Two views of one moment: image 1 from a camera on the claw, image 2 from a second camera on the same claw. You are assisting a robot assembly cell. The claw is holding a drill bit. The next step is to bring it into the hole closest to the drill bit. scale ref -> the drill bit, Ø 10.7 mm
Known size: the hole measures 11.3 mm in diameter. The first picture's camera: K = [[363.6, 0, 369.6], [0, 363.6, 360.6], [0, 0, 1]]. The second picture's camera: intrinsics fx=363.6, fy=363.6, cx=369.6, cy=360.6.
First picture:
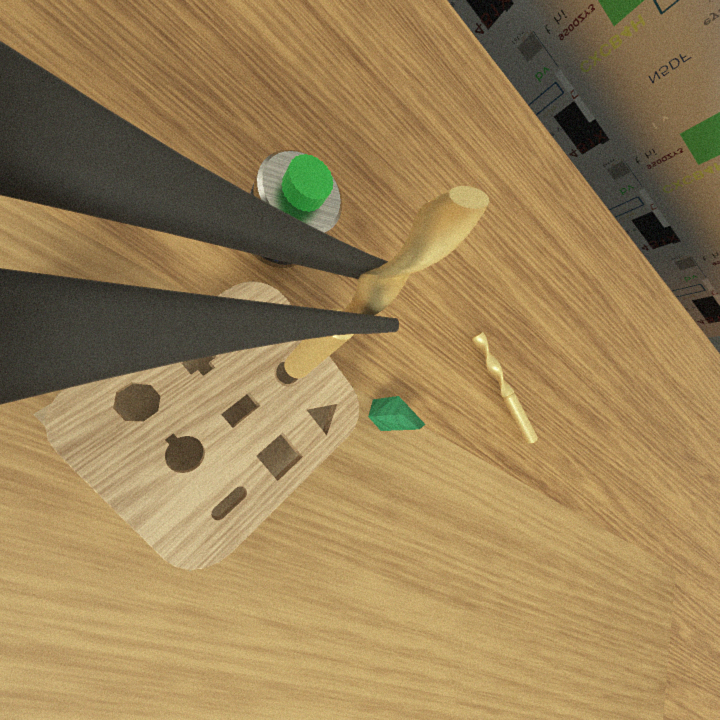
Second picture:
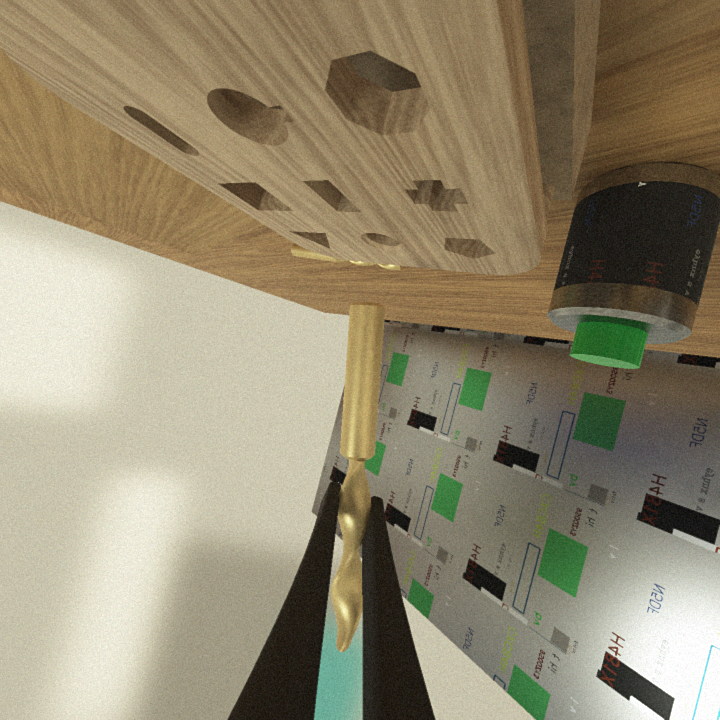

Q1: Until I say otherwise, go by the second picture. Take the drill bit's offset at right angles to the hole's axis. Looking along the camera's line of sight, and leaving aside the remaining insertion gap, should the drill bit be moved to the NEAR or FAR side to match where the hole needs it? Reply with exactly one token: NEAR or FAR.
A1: FAR
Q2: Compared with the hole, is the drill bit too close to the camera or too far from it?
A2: Too close
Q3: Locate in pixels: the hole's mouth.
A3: [382, 242]
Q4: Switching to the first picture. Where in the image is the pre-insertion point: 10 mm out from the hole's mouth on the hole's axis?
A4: [295, 369]
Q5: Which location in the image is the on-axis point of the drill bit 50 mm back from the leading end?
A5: [346, 317]
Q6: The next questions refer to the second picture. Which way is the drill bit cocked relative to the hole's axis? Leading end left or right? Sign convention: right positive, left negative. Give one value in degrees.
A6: -11
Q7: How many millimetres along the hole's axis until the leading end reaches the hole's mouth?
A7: 20 mm
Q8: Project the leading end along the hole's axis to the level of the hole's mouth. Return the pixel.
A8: [384, 240]
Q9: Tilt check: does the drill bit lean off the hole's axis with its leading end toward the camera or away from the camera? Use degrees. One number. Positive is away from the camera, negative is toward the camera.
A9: -1
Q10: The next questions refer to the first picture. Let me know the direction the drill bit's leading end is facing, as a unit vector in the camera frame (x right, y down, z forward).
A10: [-0.47, 0.31, 0.83]
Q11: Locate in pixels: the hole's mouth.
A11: [289, 371]
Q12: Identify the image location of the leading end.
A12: [296, 366]
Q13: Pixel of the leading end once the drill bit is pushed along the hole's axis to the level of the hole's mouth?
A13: [283, 371]
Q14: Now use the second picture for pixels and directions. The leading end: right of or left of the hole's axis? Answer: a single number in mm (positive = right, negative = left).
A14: 0
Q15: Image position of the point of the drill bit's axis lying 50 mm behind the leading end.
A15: [356, 467]
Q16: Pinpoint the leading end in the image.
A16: [367, 303]
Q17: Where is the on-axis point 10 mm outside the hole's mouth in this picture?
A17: [374, 273]
